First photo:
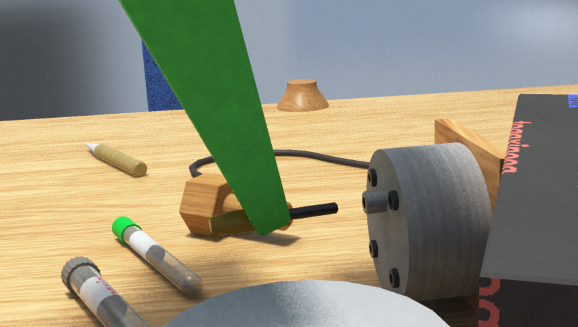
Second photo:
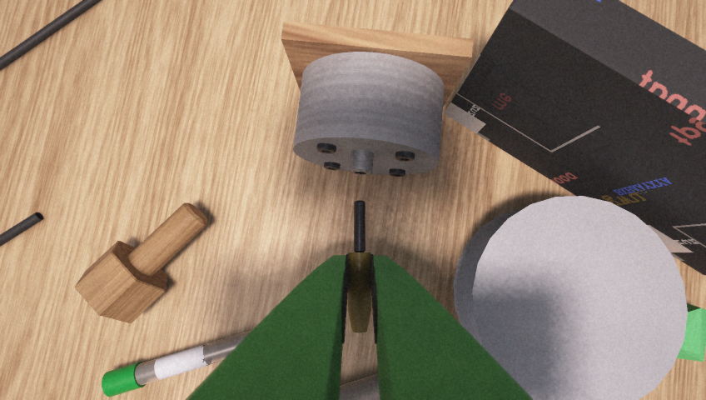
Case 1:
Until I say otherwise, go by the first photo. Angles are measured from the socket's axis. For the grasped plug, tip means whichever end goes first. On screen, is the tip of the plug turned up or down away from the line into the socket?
up
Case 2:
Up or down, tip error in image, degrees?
Up 3°
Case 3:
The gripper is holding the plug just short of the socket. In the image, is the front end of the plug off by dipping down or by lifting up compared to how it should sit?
up
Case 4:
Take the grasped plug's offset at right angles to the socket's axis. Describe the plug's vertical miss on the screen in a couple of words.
Too far down
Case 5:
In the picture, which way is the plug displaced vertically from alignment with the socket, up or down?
Down
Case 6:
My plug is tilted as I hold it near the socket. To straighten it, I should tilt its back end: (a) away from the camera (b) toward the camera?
a
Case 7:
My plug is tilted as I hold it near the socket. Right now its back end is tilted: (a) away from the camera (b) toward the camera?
b
